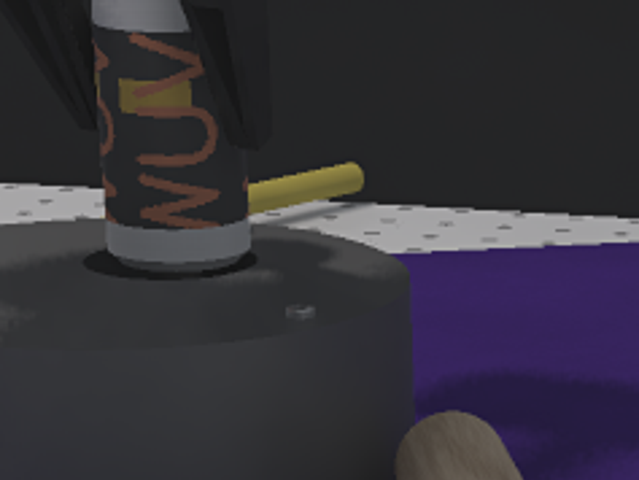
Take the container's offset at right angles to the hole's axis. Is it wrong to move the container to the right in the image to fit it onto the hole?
Yes

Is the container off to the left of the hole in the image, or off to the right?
It's off to the right.
